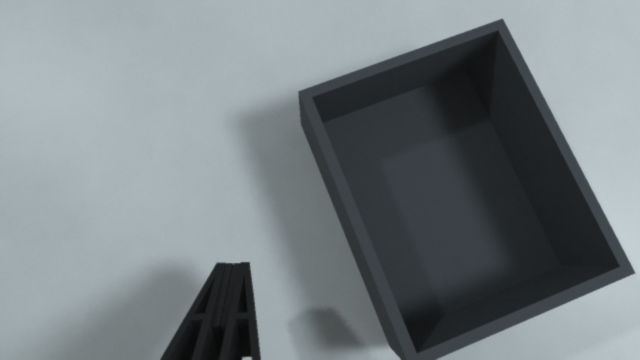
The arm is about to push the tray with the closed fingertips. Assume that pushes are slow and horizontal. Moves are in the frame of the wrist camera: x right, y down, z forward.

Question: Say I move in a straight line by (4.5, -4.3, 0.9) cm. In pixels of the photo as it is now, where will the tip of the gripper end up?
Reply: (359, 158)

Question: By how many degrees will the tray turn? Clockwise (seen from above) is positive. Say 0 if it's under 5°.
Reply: 13

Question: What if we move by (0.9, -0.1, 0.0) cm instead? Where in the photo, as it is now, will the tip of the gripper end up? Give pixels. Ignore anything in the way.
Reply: (260, 276)

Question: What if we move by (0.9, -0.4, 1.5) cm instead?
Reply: (266, 258)

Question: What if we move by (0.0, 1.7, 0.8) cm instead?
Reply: (240, 317)
